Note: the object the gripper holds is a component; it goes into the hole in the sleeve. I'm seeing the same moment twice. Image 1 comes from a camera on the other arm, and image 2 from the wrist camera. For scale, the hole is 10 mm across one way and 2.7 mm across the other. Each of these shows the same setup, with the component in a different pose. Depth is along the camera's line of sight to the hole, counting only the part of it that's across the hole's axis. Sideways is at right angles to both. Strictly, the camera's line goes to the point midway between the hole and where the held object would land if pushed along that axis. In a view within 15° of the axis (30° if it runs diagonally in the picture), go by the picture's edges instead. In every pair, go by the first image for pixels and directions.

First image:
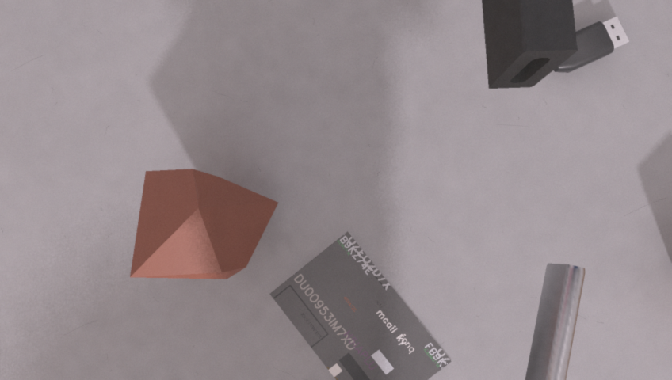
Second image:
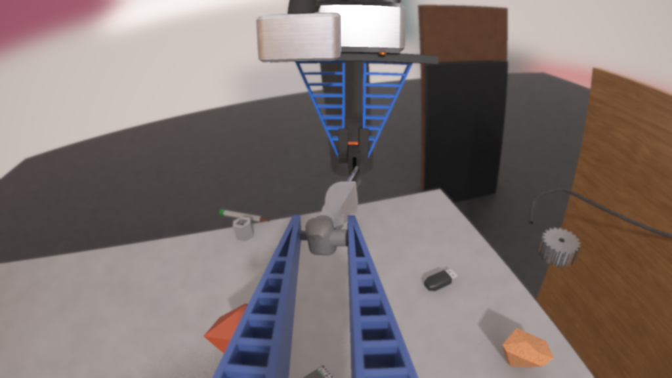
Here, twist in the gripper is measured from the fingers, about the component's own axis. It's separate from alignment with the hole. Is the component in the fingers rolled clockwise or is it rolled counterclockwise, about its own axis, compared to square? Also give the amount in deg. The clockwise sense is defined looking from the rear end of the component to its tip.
counterclockwise, 8 degrees
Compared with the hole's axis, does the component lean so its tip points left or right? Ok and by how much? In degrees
right, 14 degrees
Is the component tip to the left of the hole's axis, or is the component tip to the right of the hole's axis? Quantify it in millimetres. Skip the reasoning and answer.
right, 2.4 mm
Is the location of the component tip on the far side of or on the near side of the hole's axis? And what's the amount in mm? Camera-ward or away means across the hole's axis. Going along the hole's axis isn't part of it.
near side, 3.6 mm
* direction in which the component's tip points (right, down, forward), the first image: [0.23, -0.97, 0.11]

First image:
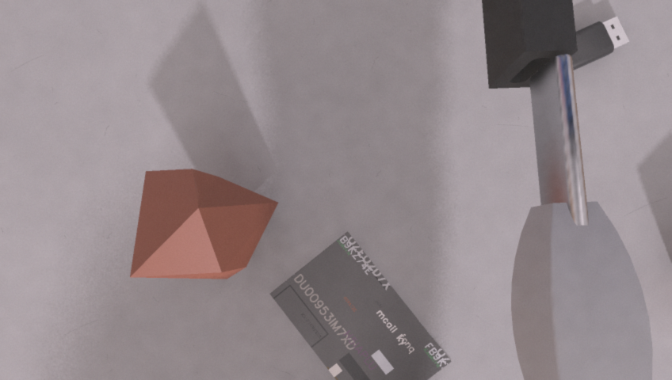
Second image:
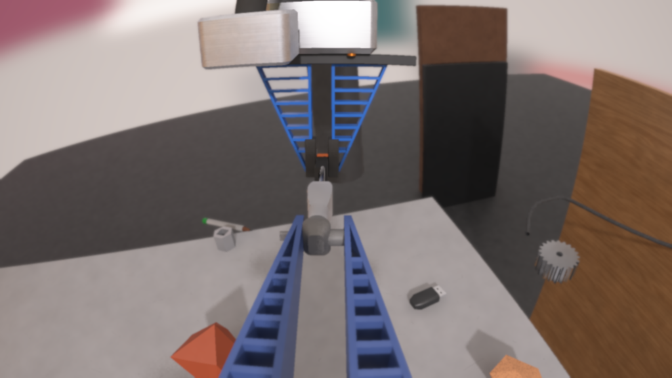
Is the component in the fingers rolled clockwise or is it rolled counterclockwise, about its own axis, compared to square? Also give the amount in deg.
0 degrees
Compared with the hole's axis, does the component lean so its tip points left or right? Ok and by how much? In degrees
0 degrees
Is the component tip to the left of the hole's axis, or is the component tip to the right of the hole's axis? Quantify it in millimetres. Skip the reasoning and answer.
right, 2.7 mm
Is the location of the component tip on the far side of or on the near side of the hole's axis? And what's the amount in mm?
near side, 3.3 mm
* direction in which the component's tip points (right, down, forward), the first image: [-0.04, -0.99, 0.12]

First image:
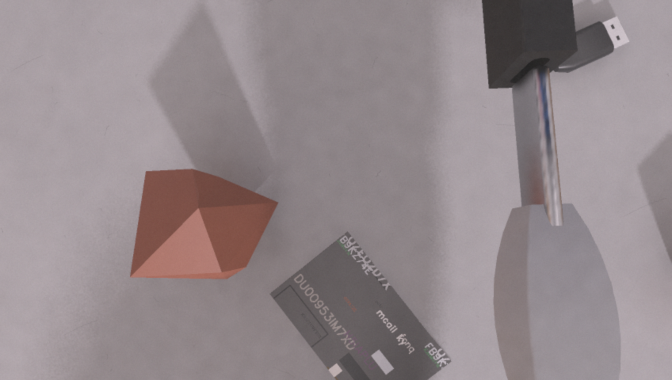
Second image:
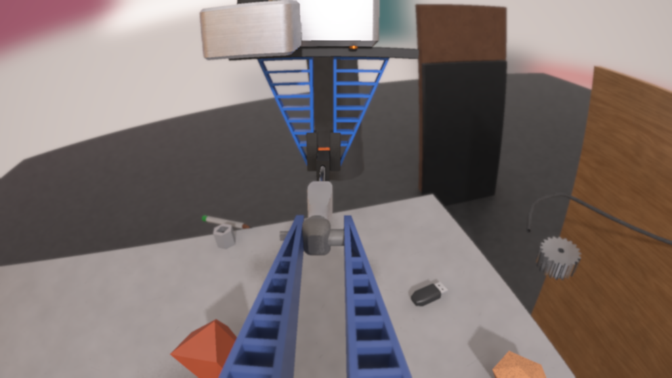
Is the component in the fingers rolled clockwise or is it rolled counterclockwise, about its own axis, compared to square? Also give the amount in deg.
0 degrees
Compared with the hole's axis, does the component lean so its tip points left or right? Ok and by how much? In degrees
0 degrees
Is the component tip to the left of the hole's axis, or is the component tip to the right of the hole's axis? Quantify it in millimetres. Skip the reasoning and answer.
0.0 mm
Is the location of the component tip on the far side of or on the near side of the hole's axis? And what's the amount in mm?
0.0 mm
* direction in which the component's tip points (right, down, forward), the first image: [-0.04, -0.99, 0.12]

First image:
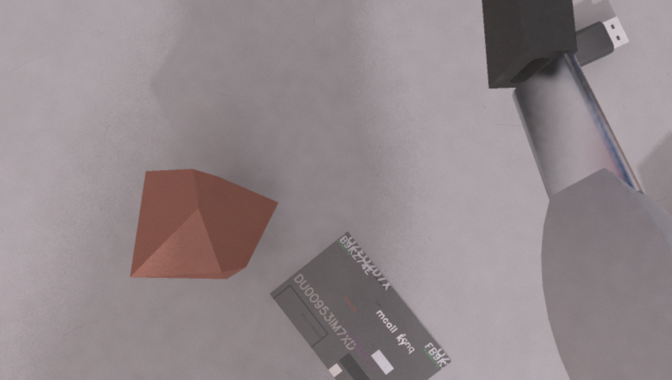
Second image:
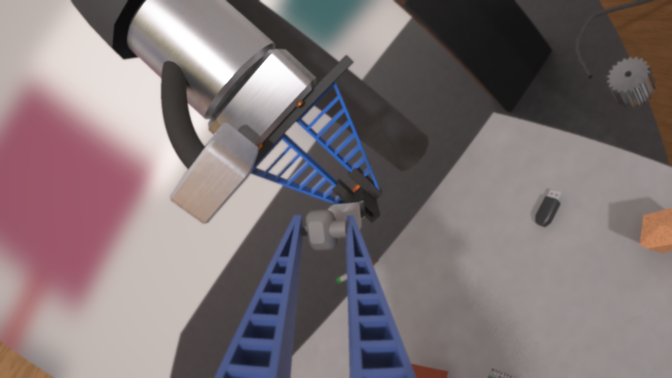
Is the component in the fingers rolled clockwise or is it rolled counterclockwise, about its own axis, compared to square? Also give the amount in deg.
counterclockwise, 7 degrees
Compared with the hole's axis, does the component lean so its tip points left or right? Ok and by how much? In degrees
left, 12 degrees
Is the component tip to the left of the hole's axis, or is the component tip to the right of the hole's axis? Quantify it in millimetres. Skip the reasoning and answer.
right, 1.6 mm
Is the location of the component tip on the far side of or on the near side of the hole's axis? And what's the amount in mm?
near side, 3.8 mm
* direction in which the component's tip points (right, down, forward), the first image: [-0.05, -0.83, 0.55]
